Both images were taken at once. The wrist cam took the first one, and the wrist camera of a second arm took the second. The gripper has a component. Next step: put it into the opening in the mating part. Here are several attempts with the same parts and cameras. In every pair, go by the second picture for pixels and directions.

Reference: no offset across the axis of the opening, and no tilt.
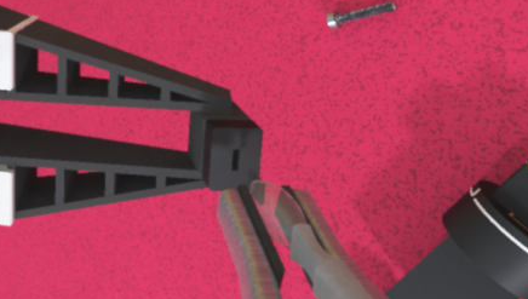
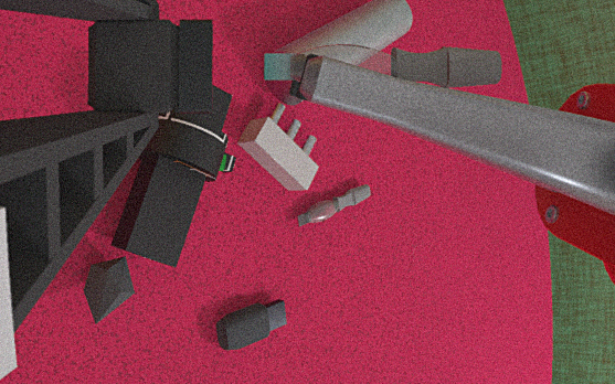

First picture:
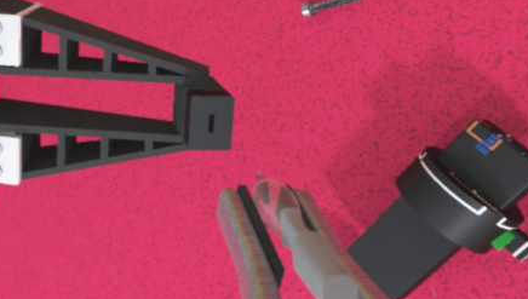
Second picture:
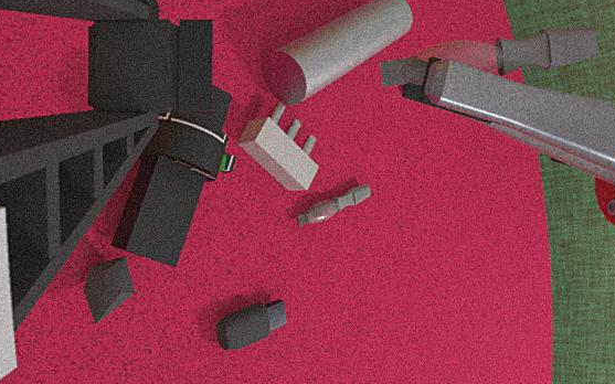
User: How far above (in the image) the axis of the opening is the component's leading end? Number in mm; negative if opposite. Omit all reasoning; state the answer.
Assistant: -1
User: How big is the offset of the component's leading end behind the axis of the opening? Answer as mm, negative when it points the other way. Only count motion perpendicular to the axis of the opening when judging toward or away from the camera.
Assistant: 1
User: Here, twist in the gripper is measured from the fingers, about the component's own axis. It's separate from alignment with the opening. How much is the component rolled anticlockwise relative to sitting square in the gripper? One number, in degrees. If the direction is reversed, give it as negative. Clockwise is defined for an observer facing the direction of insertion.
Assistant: 4
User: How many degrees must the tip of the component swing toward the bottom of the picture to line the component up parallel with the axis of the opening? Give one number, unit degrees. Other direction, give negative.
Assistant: -8
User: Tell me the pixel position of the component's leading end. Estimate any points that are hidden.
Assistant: [381, 74]

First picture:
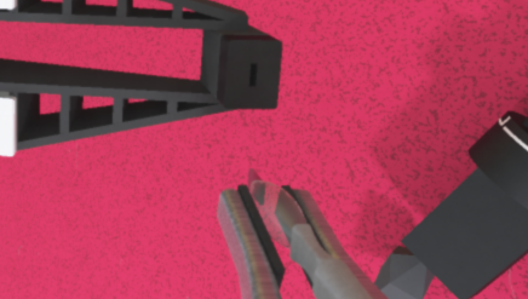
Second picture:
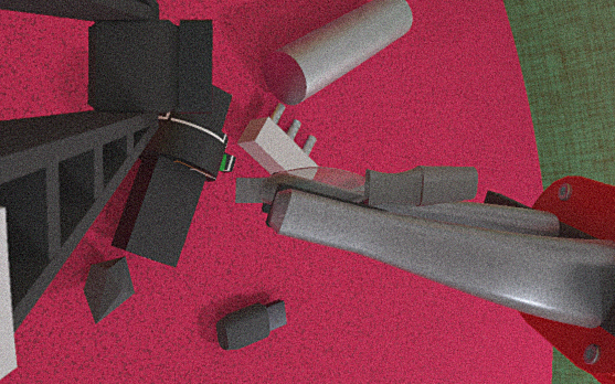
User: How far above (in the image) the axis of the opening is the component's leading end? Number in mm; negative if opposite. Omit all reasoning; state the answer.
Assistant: -25
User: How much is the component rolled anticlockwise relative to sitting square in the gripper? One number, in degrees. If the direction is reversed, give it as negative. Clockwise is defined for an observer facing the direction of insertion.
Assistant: 0
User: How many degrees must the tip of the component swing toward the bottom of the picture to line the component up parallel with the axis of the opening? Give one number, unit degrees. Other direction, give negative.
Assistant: 0
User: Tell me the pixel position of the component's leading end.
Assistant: [235, 189]
